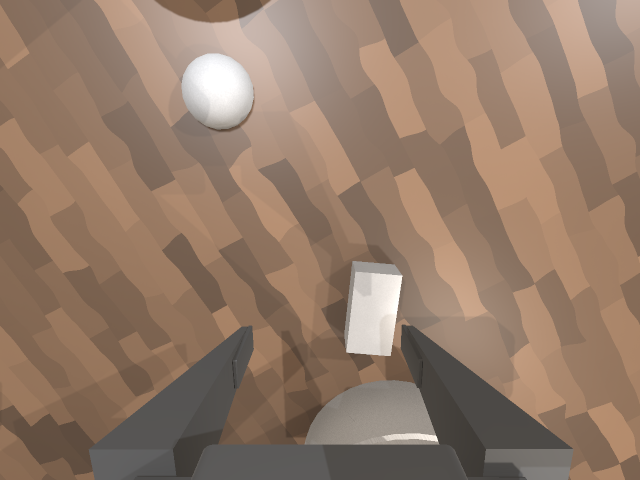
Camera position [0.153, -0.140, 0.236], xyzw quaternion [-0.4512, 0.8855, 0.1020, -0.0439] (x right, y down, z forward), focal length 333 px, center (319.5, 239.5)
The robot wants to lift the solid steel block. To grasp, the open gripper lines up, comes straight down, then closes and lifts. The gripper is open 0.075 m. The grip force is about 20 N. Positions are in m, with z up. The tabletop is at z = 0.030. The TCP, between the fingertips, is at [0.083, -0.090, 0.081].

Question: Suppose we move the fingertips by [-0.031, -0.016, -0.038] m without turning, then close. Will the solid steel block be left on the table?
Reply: No.

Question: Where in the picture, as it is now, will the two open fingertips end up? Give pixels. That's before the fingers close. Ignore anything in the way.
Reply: [315, 330] and [435, 329]

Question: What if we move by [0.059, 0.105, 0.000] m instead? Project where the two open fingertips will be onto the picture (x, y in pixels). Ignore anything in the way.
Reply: [27, 360] and [169, 360]

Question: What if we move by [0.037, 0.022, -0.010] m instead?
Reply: [181, 298] and [323, 297]

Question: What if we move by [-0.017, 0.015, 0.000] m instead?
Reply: [250, 376] and [393, 375]

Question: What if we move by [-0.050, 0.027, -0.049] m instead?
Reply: [282, 376] and [391, 376]

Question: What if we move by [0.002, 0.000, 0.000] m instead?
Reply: [251, 334] and [398, 334]

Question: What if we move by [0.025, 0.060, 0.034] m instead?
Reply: [89, 409] and [266, 408]
